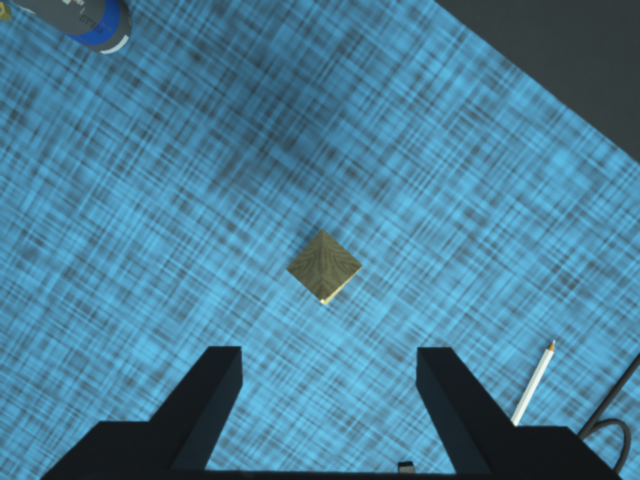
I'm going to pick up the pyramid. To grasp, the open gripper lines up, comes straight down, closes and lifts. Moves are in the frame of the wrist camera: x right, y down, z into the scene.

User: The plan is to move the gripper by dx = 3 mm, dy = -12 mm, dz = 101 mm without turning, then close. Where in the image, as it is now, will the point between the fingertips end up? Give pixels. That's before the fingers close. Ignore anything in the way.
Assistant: (329, 293)

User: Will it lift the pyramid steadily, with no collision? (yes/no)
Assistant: yes
